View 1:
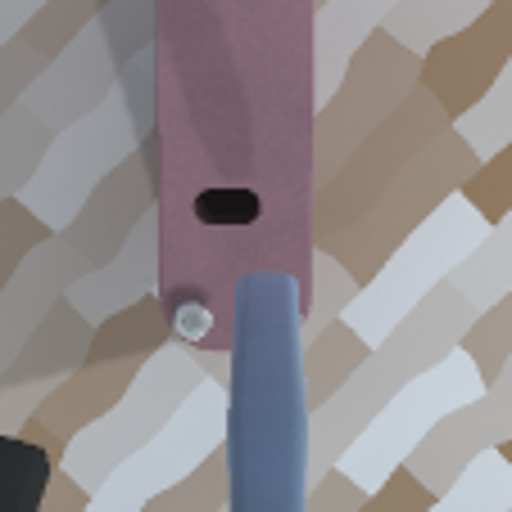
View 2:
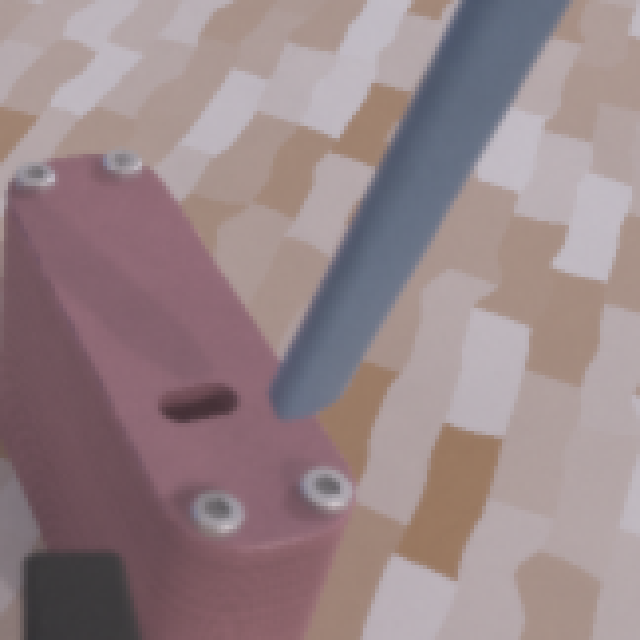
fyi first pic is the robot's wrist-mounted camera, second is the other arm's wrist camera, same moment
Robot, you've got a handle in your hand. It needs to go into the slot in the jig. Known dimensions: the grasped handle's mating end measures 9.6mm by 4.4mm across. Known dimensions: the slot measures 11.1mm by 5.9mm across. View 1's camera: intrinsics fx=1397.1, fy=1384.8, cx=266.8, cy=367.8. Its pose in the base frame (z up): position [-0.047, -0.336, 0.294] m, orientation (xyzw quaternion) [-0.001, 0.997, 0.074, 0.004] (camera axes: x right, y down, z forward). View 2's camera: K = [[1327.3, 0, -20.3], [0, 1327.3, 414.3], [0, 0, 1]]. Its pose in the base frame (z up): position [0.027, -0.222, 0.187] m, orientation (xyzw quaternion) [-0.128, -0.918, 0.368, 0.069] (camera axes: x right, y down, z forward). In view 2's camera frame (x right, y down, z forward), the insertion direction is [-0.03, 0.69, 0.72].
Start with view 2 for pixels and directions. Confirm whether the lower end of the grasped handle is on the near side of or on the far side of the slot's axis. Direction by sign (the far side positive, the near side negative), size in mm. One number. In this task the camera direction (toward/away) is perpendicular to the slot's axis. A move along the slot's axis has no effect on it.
-5.6
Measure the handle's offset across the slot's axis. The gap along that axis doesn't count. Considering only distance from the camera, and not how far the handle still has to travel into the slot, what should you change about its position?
Move it farther from the camera
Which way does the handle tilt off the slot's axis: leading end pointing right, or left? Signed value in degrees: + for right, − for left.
-7
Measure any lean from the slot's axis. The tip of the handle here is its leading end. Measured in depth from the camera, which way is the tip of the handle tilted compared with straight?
Away from the camera
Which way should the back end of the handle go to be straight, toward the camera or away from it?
Away from the camera, by 9°.
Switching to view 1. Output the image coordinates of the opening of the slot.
(227, 206)
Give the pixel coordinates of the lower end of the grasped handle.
(267, 279)
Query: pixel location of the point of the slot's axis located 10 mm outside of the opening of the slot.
(224, 208)
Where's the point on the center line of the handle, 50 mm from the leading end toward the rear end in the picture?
(267, 391)
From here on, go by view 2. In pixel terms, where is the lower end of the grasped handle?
(295, 409)
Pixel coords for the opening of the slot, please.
(198, 402)
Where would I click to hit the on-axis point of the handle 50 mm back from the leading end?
(459, 105)
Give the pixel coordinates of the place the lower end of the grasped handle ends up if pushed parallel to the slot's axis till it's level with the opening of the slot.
(282, 454)
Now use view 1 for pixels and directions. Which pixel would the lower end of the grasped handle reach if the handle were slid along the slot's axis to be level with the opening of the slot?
(267, 275)
